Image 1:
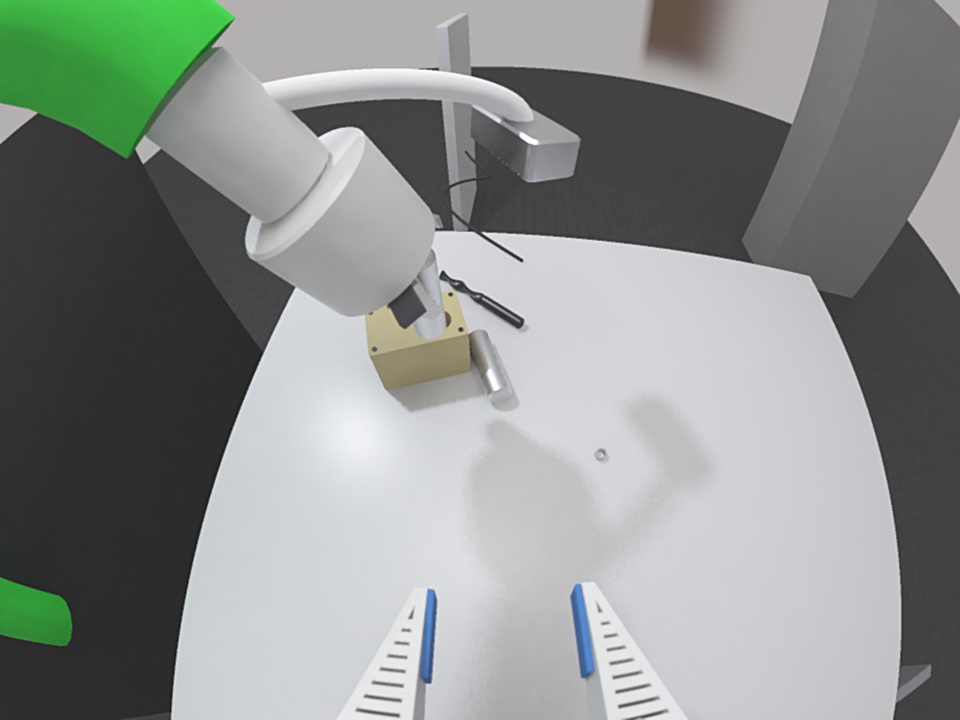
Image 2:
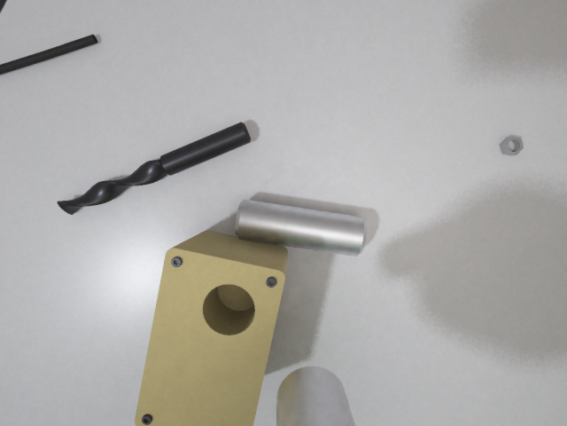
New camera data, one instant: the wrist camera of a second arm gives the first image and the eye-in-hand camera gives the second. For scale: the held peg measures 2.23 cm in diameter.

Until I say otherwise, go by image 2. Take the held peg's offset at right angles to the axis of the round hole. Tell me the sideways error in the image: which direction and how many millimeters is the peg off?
Right, 36 mm
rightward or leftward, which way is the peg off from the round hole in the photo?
rightward
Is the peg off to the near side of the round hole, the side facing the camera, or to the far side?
far
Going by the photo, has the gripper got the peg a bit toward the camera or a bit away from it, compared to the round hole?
A bit away from the camera, 9 mm.
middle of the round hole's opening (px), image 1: (438, 320)
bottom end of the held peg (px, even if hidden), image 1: (430, 327)
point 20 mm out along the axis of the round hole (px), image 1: (435, 304)
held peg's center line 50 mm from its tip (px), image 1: (420, 279)
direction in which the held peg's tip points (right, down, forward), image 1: [0.03, 0.53, 0.85]
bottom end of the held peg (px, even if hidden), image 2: (310, 395)
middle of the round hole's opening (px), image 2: (228, 309)
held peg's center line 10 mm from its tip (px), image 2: (313, 415)
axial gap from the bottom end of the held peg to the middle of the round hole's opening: 36 mm
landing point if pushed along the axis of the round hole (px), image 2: (306, 344)
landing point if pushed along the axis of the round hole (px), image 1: (436, 356)
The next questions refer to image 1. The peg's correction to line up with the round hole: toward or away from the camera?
Away
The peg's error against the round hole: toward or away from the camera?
Toward
